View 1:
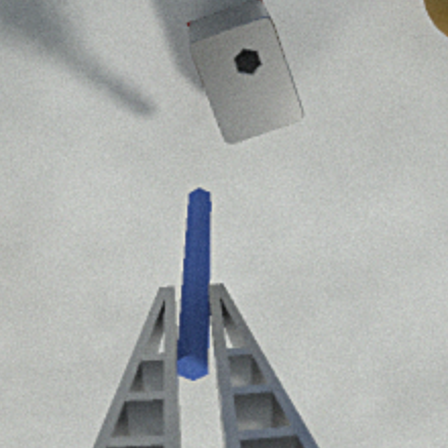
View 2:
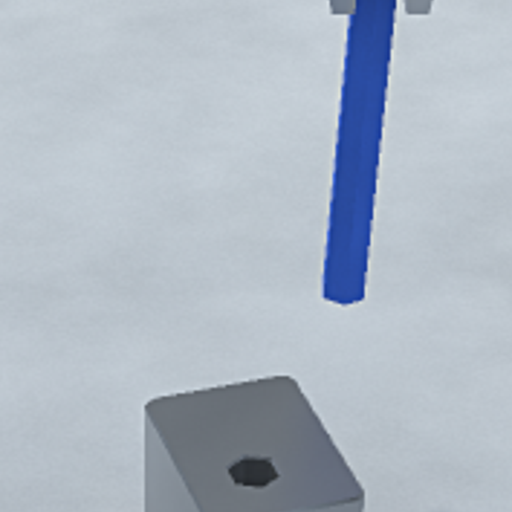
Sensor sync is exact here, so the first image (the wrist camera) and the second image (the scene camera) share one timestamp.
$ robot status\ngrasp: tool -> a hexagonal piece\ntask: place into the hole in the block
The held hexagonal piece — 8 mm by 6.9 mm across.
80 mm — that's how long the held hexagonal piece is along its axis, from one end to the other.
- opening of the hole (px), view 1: [247, 61]
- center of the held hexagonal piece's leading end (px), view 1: [200, 198]
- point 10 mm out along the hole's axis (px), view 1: [250, 71]
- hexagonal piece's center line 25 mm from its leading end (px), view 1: [198, 239]
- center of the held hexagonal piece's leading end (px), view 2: [342, 292]
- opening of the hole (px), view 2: [253, 470]
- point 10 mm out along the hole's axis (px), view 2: [255, 420]
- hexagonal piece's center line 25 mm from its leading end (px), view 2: [356, 166]
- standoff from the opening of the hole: 6.4 mm
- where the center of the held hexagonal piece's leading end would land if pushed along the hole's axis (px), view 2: [340, 323]
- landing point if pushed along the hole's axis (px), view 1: [199, 189]

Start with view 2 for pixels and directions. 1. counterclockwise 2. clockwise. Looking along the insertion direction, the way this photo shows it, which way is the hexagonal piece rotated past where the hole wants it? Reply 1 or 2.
2

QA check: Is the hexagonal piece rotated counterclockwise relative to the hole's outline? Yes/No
No

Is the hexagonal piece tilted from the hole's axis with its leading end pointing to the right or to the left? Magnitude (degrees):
2 degrees left

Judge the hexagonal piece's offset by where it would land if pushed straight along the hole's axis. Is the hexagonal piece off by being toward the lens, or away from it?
Away from the lens, 42.8 mm.

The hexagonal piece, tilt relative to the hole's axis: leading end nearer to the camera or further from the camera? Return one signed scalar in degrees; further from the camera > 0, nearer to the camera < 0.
-1

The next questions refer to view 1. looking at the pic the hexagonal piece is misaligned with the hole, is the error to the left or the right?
to the left

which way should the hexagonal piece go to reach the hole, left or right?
right

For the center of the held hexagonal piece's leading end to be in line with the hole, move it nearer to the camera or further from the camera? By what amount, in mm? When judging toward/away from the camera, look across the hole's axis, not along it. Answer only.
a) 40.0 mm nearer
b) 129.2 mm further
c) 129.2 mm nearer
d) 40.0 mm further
a

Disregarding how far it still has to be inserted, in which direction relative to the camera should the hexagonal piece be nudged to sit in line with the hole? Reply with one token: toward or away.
toward
